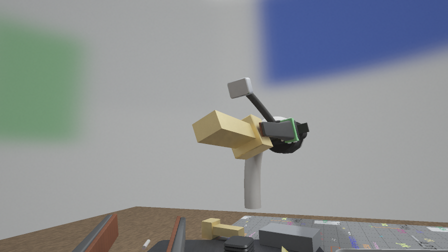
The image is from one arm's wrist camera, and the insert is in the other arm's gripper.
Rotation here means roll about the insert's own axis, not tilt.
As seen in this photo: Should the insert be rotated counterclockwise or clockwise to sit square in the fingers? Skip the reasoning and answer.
clockwise
